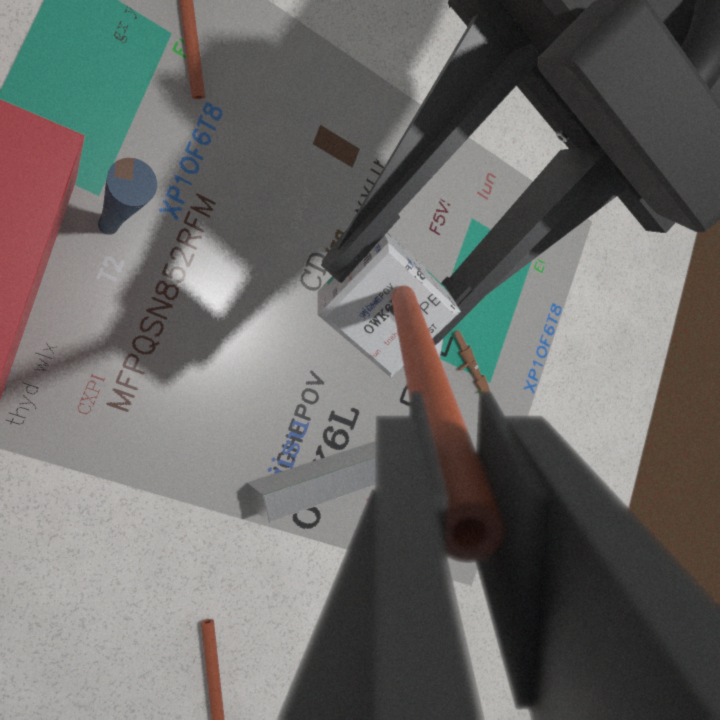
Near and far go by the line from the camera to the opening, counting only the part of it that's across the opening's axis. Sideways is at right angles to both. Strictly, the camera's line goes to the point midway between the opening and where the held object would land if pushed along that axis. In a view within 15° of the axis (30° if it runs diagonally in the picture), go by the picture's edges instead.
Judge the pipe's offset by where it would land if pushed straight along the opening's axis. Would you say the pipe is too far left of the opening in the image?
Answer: No
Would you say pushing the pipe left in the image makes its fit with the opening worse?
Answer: No
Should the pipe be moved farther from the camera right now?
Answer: Yes
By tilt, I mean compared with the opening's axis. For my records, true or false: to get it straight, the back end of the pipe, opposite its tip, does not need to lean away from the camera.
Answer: False
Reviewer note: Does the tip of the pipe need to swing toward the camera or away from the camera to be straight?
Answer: The tip needs to swing 9° toward the camera.
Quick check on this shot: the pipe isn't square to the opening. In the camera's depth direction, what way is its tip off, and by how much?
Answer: Away from the camera, 9°
